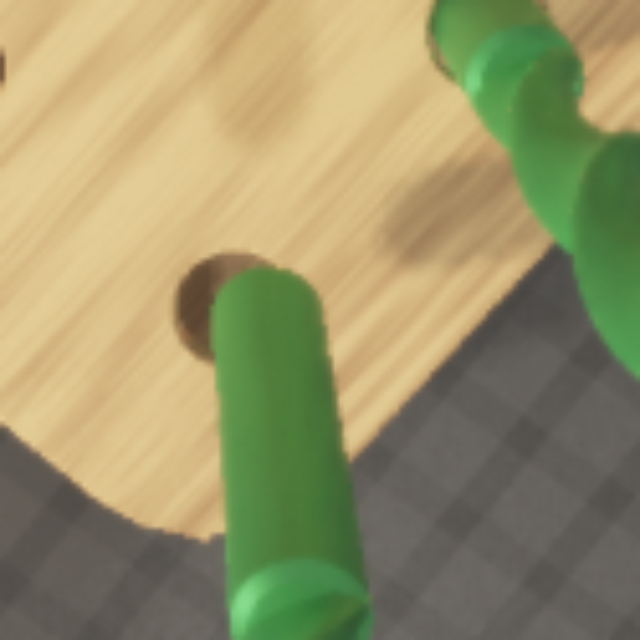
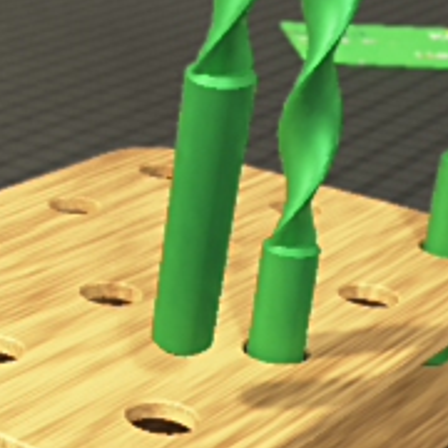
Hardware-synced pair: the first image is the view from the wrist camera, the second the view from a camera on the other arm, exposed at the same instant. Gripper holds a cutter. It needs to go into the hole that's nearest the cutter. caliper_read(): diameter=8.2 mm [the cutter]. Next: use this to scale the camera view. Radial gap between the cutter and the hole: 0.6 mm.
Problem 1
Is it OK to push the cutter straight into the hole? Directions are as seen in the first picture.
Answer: Not yet. Tilt the cutter's rear end 8° towards the camera, pivoting on its leading end. Move the cutter 2.3 mm left and 2.9 mm away from the camera. Then push it straight in.
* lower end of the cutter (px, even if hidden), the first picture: (267, 311)
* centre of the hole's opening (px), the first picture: (235, 309)
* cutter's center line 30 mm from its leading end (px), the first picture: (293, 548)
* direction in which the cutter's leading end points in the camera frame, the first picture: [0.00, -0.28, 0.96]
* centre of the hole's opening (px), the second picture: (162, 416)
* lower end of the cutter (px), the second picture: (180, 342)
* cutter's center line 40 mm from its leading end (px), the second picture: (224, 50)
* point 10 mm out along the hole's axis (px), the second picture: (170, 348)
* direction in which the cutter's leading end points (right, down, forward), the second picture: [-0.02, 0.82, 0.57]
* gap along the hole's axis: 9.3 mm
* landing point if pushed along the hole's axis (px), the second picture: (173, 405)
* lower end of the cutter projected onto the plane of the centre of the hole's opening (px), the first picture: (260, 269)
